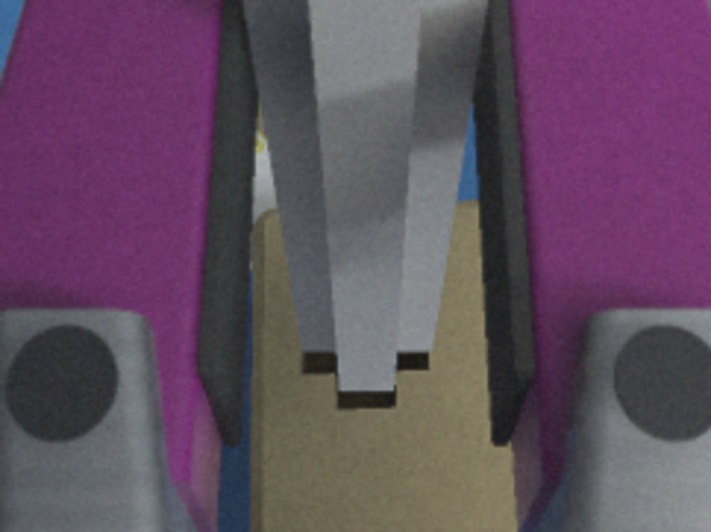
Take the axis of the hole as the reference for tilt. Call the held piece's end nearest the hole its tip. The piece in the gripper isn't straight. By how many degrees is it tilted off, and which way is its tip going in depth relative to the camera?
2.6°, tip away from the camera
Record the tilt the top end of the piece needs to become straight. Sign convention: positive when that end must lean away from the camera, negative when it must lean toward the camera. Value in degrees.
2.6°
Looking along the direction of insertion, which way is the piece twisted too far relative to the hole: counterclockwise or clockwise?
clockwise
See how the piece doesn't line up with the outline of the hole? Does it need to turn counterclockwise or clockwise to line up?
counterclockwise
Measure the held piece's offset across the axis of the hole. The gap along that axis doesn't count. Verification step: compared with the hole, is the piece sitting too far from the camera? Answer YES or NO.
NO
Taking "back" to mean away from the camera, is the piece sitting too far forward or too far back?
too far forward
